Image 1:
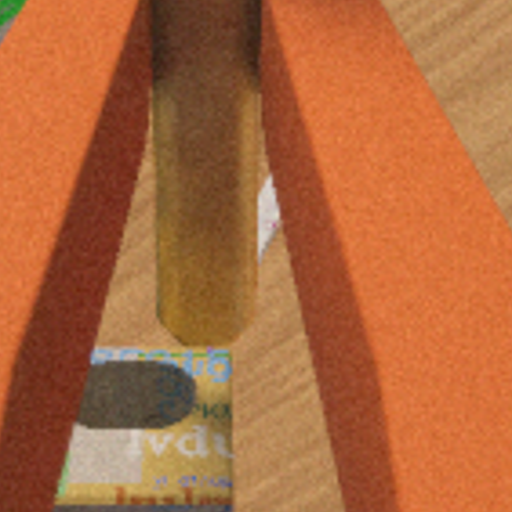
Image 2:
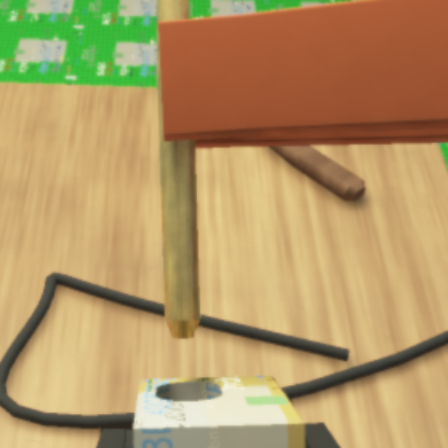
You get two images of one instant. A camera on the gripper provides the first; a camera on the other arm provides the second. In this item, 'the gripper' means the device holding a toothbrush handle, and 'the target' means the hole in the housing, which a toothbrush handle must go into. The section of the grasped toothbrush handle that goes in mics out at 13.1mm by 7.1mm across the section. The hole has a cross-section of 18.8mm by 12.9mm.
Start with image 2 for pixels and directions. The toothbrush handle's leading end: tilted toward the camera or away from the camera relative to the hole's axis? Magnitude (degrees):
0°
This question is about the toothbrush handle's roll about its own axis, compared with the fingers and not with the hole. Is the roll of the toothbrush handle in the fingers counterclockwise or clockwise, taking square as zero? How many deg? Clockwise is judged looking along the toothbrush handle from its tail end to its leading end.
0°
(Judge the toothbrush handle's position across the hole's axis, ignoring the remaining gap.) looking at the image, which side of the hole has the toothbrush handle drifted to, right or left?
left
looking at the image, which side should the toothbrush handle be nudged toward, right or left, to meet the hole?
right
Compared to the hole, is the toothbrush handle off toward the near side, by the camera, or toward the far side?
Toward the far side, 10.5 mm.
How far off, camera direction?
10.5 mm too far from the camera.
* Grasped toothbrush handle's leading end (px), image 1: (206,337)
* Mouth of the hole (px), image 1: (128,394)
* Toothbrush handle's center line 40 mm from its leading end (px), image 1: (205,77)
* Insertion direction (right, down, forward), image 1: [0.00, 0.92, 0.40]
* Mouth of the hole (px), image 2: (188,391)
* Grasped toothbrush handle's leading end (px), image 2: (182,336)
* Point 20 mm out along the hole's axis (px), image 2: (185,288)
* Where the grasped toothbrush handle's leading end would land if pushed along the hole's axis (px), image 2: (184,380)
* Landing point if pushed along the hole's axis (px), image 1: (206,391)
